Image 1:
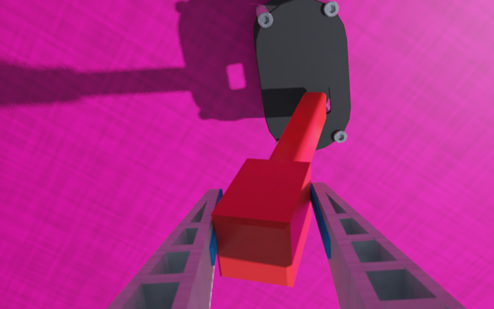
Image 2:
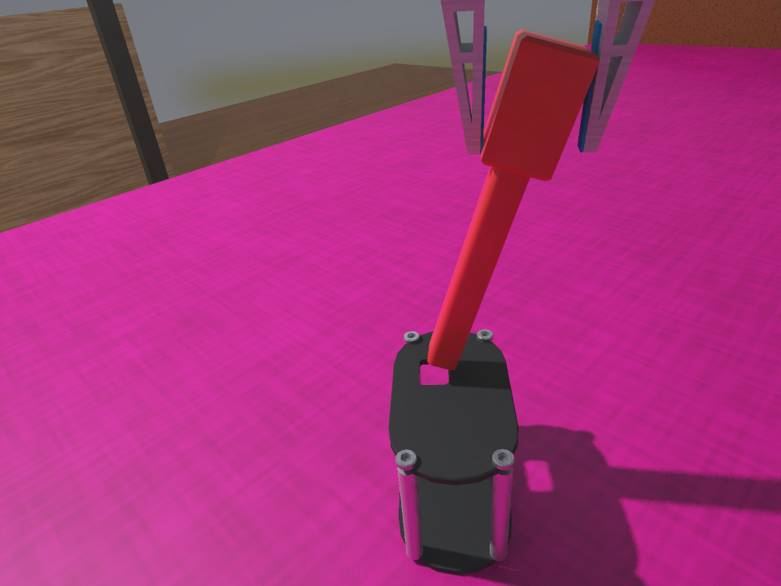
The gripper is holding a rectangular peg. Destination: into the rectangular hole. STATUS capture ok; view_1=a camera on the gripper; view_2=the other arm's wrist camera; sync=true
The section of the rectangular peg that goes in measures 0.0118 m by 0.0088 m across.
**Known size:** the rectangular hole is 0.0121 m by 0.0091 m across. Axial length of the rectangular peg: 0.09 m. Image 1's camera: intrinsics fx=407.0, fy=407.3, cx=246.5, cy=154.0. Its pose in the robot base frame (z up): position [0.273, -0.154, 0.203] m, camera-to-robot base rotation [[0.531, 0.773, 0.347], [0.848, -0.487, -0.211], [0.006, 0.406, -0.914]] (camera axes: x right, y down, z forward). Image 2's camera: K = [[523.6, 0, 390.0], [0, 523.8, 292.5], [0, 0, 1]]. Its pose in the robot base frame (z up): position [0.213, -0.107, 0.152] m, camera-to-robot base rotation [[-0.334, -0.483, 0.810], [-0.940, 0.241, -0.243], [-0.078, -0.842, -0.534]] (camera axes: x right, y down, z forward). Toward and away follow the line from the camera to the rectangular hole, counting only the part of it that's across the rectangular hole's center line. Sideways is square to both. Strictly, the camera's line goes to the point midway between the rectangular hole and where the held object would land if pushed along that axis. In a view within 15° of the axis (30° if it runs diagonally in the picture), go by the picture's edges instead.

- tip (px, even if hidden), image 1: [314, 106]
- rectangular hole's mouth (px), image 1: [319, 101]
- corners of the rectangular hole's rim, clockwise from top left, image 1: [306, 88], [329, 84], [331, 113], [309, 116]
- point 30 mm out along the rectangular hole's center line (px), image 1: [334, 126]
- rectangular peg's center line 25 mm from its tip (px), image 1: [304, 131]
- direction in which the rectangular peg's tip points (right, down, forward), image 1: [0.29, -0.44, 0.85]
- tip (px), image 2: [441, 356]
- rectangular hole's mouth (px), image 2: [433, 371]
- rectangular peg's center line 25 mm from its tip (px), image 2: [466, 289]
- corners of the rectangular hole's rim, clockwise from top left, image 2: [419, 359], [447, 358], [449, 384], [418, 385]
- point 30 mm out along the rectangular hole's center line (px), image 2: [430, 290]
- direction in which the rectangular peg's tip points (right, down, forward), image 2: [-0.22, 0.82, 0.53]
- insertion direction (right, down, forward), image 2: [0.08, 0.84, 0.53]
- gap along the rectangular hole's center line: 5.8 mm
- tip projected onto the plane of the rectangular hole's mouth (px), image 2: [442, 371]
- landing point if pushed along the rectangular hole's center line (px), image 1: [312, 101]

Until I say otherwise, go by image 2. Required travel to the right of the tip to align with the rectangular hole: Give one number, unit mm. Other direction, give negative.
-2.7

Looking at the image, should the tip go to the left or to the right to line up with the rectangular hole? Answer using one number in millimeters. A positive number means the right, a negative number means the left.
-2.7

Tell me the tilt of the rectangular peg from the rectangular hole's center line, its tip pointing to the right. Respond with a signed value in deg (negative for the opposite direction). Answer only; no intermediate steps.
-17

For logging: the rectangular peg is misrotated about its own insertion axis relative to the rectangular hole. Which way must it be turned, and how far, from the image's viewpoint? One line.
counterclockwise 5 degrees

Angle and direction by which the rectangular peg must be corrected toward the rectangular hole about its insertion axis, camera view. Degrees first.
5° counterclockwise

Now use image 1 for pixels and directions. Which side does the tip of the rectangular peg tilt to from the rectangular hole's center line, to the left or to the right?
right

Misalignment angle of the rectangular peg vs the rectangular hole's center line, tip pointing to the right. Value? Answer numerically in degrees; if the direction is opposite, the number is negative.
+16

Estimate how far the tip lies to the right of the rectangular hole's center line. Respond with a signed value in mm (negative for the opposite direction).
-2.5

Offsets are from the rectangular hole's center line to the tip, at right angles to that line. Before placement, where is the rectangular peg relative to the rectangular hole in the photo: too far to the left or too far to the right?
It's too far to the left.
